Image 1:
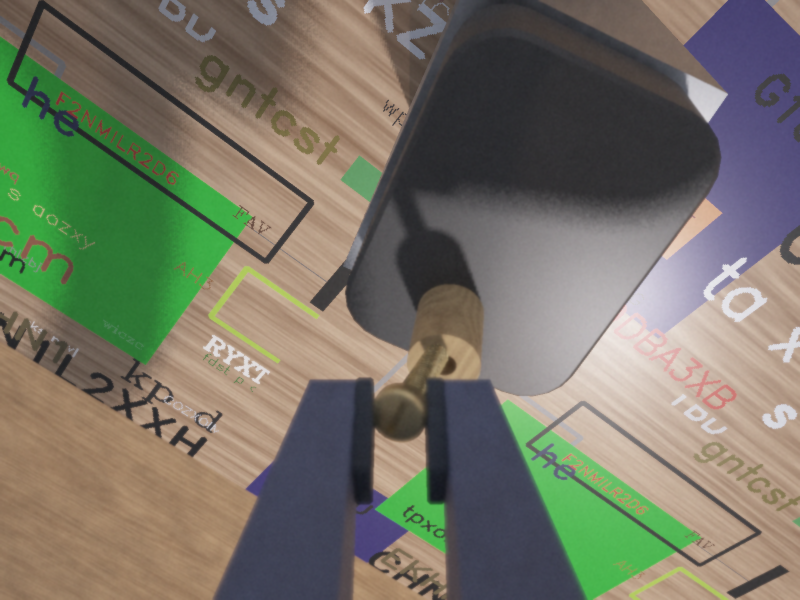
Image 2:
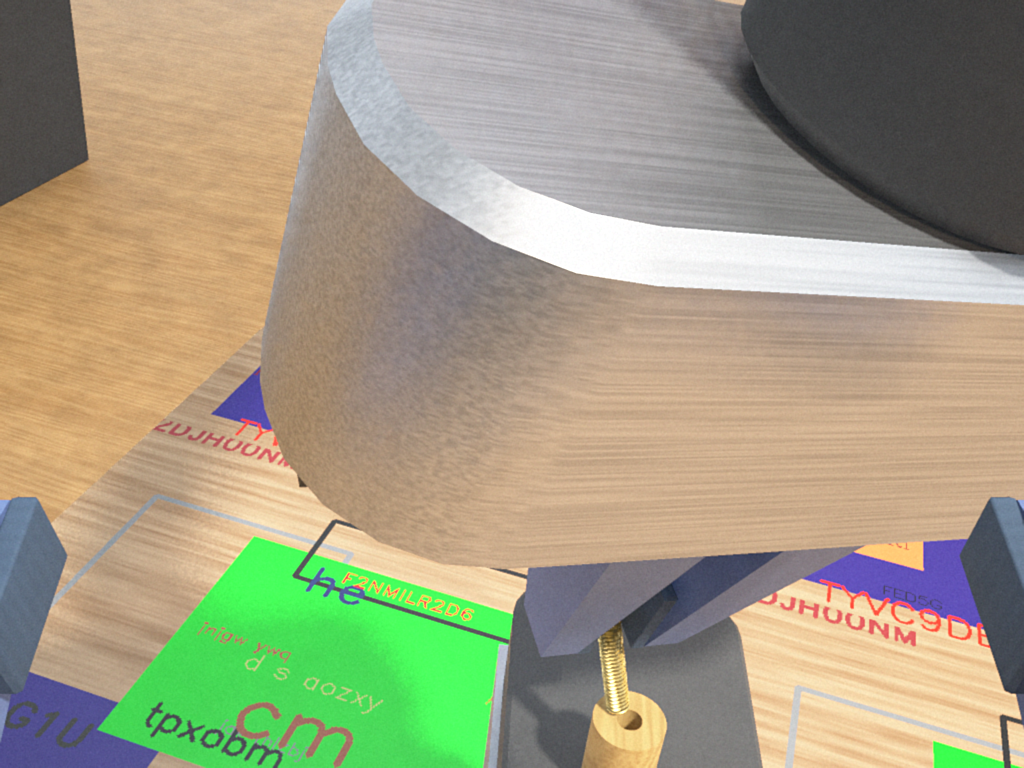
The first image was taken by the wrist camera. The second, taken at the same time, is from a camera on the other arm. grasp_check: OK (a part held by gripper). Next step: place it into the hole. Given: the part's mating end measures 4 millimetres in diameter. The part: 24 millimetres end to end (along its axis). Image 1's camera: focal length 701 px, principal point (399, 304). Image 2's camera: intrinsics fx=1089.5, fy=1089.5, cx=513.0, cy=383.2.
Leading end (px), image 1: (436, 355)
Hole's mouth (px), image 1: (443, 365)
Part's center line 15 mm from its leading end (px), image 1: (413, 390)
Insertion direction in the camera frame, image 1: [0.14, -0.53, 0.84]
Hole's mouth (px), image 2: (629, 720)
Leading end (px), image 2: (618, 707)
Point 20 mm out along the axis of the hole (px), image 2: (650, 633)
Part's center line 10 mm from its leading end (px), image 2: (612, 657)
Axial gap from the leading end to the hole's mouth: 0.7 mm
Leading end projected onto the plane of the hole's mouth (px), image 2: (617, 710)
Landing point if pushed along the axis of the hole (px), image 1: (437, 352)
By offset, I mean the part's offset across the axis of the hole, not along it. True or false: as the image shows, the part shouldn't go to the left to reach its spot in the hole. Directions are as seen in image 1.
True
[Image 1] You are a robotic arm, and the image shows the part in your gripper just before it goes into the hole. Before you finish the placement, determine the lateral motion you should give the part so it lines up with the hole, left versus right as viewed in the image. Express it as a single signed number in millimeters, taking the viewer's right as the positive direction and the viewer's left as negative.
+1.4 mm
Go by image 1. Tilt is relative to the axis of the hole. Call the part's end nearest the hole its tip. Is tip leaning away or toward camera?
away
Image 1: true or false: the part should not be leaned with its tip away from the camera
true
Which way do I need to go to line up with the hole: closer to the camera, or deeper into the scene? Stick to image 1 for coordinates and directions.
Deeper into the scene.
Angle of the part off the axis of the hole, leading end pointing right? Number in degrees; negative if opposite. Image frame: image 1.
9
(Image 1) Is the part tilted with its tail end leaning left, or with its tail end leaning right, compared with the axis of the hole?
Left
